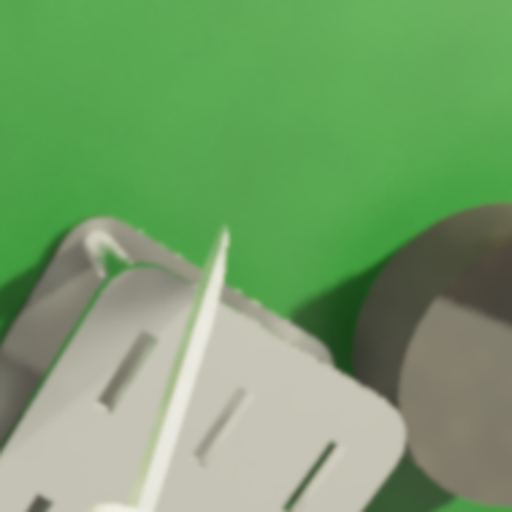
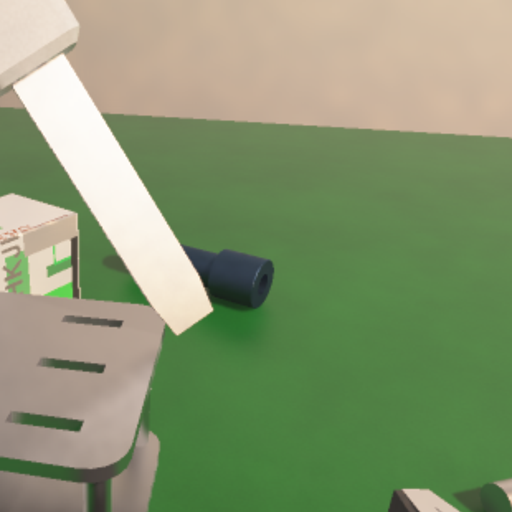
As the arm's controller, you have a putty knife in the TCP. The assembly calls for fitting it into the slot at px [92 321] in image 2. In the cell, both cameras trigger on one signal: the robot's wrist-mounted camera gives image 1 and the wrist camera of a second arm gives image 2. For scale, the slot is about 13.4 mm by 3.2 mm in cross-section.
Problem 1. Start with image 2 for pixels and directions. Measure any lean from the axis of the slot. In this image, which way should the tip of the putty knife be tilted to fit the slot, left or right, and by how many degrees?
Left, 33 degrees

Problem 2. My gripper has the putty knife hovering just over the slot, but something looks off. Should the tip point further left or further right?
Further left.

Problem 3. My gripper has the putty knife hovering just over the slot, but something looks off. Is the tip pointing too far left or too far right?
Too far right.

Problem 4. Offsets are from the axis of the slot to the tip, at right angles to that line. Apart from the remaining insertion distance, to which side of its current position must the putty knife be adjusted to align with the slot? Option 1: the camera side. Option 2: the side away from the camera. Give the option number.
2

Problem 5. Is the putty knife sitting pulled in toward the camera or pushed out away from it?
Pulled in toward the camera, 4.7 mm.

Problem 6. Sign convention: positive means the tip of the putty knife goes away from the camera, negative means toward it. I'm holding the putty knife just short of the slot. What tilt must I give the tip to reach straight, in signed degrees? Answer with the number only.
13

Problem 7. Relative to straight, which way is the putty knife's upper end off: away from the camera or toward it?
Its upper end is off away from the camera.

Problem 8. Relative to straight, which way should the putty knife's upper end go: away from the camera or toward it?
Its upper end should go toward the camera.

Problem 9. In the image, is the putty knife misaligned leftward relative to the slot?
No

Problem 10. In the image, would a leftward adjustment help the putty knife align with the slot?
Yes
